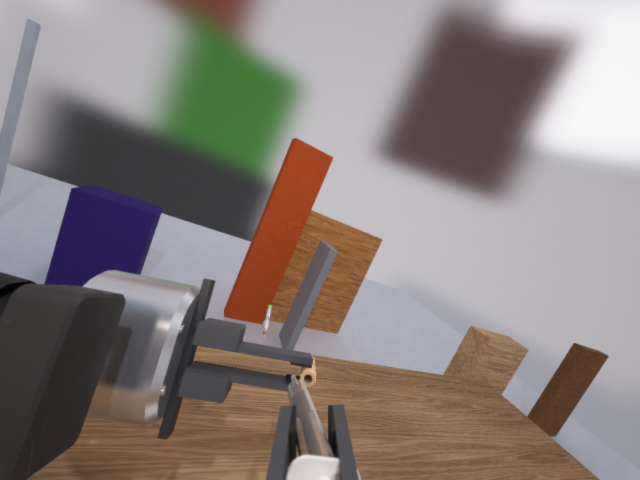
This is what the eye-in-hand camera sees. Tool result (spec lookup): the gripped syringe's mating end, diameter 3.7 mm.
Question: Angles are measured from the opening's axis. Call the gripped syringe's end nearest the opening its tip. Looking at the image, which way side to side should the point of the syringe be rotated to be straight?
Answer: Right

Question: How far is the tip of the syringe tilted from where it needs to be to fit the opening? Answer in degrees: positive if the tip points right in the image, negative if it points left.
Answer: -8°

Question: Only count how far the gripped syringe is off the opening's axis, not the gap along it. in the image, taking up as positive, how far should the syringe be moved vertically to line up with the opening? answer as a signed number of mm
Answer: -2 mm

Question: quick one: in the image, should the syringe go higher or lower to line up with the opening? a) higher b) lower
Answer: b

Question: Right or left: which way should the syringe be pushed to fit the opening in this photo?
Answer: It should be pushed to the right.

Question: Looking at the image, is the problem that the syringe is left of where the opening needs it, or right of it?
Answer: It's left of it.

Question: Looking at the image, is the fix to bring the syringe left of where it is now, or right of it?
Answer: The fix is to bring it right.
